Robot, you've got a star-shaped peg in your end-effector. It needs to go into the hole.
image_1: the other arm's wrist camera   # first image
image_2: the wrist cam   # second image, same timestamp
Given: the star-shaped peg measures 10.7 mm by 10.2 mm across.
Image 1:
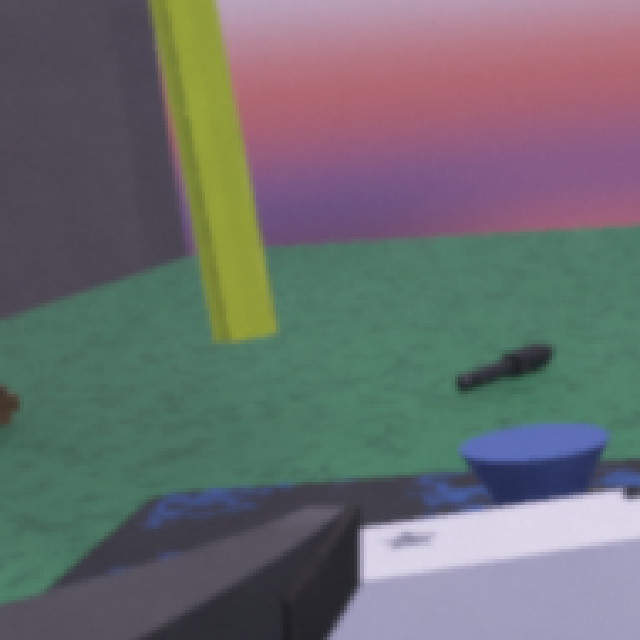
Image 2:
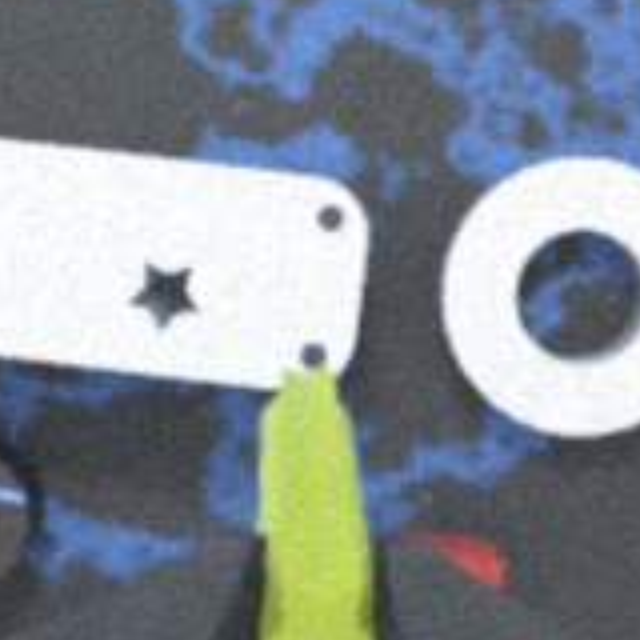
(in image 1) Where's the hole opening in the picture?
(408, 539)

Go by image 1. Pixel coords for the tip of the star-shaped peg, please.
(247, 337)

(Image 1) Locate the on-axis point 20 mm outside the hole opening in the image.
(395, 427)

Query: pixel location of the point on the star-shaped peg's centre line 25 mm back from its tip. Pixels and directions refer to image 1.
(219, 190)

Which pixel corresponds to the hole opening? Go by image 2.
(165, 295)

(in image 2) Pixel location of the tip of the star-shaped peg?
(305, 399)

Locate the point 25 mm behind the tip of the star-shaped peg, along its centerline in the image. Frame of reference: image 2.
(308, 449)

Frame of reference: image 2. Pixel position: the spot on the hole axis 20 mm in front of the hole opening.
(151, 304)

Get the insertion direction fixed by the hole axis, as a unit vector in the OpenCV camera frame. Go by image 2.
[-0.02, -0.14, 0.99]

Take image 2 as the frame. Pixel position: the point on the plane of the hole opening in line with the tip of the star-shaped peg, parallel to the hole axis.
(309, 369)

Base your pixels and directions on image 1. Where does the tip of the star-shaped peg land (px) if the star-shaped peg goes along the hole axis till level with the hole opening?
(276, 547)

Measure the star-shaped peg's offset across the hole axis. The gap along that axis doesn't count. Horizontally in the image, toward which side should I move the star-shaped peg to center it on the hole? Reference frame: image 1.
The right.

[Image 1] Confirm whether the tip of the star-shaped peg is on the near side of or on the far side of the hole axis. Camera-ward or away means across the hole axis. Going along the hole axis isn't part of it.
far side

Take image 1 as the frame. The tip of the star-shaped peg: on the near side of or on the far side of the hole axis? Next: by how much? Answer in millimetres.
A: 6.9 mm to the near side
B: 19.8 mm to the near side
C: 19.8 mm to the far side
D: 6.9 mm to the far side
D

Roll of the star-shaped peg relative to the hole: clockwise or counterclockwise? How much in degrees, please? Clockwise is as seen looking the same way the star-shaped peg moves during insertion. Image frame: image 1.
counterclockwise, 6°

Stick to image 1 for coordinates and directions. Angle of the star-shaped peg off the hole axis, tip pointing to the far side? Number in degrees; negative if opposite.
-6

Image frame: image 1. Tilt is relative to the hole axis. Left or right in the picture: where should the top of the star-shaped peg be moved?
Right

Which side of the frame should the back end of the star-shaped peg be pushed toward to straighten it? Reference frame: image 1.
Right

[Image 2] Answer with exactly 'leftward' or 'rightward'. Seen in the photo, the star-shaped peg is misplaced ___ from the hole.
rightward

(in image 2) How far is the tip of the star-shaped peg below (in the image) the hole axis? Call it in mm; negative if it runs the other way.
10.9

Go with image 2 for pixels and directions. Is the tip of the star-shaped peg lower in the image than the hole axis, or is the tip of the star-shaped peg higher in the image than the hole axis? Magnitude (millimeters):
lower, 10.9 mm

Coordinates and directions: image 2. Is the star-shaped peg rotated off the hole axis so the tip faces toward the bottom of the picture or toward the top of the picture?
up

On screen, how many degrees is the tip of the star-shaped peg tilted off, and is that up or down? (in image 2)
6°, up
